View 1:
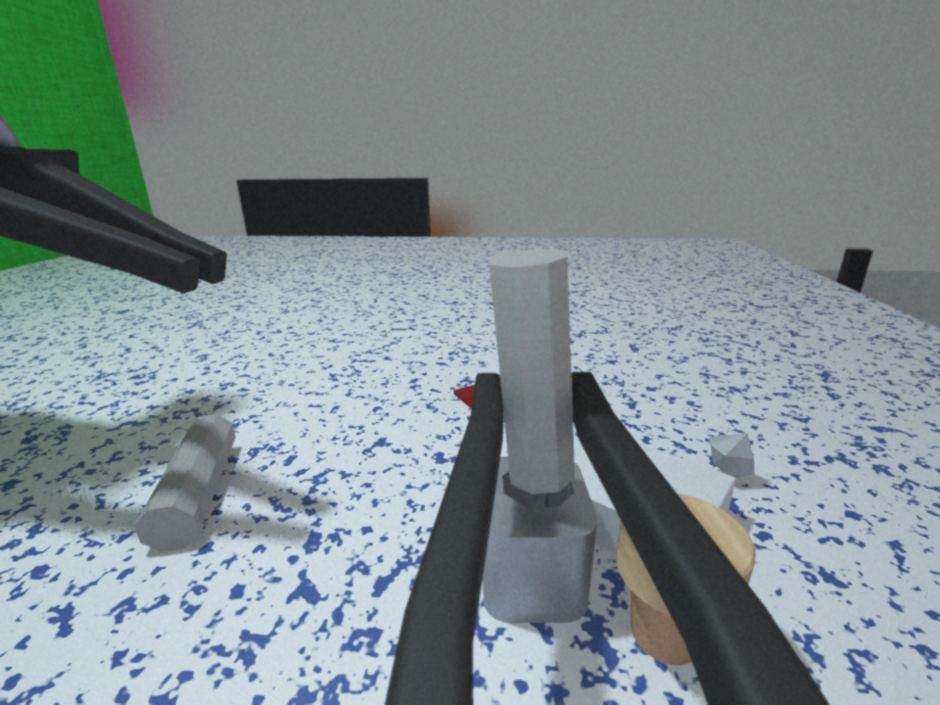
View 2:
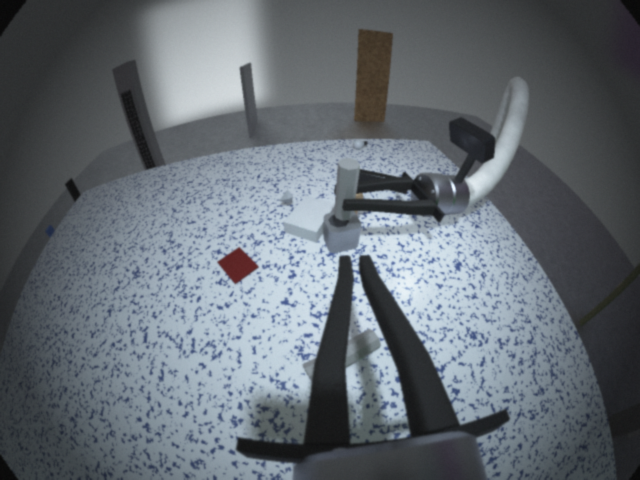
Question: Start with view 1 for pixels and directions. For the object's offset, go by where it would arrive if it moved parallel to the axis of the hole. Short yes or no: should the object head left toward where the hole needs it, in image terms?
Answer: Yes
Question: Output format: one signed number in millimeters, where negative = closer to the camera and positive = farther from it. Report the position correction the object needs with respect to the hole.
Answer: 6
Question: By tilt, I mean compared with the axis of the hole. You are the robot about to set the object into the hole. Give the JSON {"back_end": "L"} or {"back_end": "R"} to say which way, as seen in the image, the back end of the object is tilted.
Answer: {"back_end": "L"}
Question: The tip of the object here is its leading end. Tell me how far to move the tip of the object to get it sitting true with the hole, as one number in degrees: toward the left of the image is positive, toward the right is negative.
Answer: 5°
